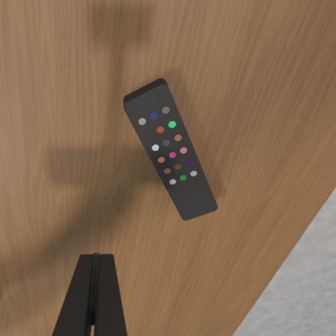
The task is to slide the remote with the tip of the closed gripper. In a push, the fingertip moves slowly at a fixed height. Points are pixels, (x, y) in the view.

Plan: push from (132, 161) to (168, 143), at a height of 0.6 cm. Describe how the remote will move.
It slides, and turns clockwise by about 20° (seen from above).
